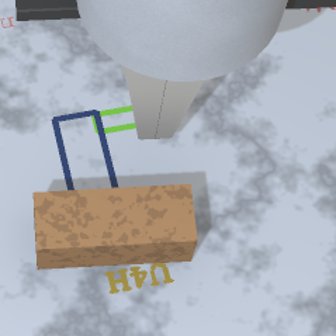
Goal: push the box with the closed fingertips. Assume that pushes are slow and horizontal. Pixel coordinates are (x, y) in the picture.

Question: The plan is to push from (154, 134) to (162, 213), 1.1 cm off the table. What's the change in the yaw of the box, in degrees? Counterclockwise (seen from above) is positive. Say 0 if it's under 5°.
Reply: -15

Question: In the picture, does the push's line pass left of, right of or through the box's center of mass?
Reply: Right of it

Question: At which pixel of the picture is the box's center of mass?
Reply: (113, 227)

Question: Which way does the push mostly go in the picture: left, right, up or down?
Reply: down
